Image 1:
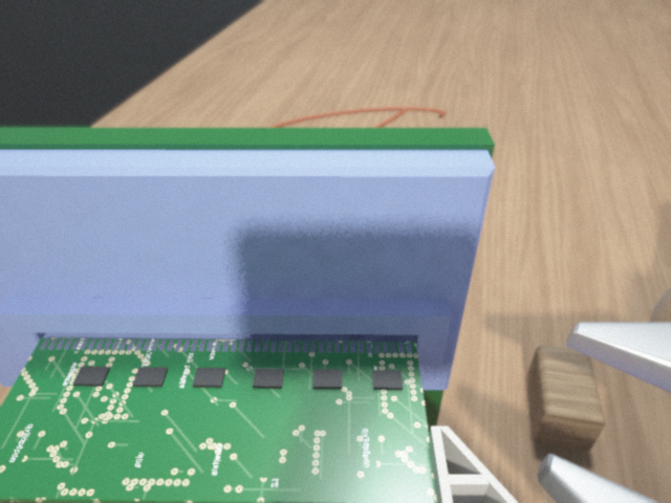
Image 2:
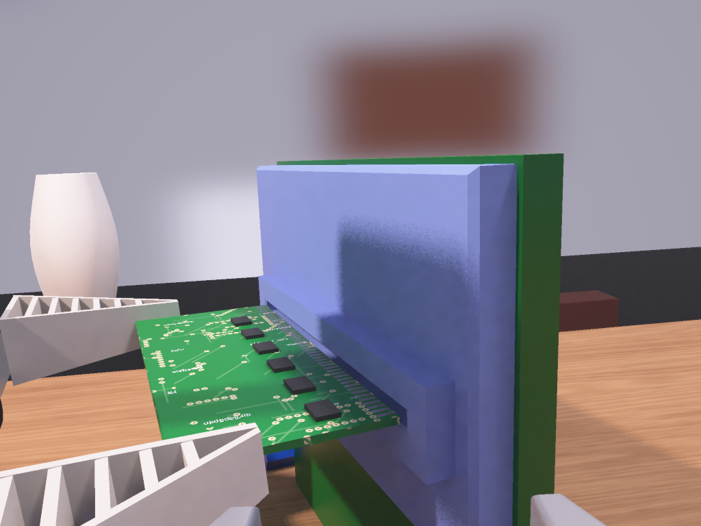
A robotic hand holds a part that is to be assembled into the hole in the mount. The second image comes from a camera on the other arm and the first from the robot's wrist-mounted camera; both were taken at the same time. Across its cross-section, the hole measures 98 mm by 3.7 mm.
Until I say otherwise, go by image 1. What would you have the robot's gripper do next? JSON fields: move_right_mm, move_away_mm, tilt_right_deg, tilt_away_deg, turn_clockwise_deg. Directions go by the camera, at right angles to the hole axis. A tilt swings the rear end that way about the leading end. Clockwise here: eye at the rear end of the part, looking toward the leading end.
{"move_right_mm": -0.4, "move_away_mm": 0.1, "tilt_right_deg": 1, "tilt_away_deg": 0, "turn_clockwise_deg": 0}
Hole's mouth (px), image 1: [226, 339]
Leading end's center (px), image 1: [228, 341]
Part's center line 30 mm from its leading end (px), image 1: [203, 448]
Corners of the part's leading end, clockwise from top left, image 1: [51, 337], [406, 341], [405, 345], [53, 341]
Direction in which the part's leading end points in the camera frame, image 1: [0.02, -0.63, 0.78]
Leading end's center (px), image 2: [314, 347]
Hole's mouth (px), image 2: [315, 346]
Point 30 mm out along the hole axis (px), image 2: [199, 366]
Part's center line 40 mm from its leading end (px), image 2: [153, 373]
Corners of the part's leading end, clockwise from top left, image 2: [268, 306], [394, 411], [394, 419], [268, 311]
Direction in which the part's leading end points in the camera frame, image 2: [0.92, -0.10, 0.38]
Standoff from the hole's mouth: 0.5 mm
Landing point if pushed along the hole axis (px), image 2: [315, 347]
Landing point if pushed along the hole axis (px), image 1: [228, 339]
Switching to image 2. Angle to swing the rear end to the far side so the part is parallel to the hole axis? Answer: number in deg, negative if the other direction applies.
0
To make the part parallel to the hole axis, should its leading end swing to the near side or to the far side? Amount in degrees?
0 degrees
